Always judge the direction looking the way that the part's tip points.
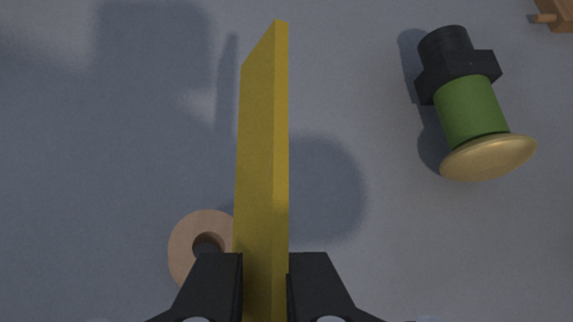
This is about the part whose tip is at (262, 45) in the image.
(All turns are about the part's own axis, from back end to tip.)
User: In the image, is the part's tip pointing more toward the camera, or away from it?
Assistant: away
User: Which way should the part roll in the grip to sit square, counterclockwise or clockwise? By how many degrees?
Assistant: counterclockwise, 24°
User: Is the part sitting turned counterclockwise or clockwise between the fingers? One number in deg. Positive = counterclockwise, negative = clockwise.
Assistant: -24
